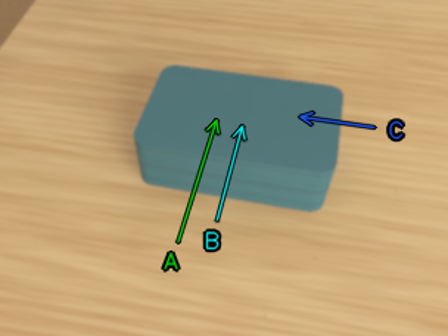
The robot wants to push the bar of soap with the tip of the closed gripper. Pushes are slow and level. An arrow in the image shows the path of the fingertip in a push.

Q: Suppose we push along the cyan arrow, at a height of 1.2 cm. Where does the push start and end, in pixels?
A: From (217, 220) to (242, 126)

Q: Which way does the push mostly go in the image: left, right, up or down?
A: up

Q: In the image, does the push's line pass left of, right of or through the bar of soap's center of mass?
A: Through it

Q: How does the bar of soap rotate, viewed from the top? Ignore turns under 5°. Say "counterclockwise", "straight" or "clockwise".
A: straight
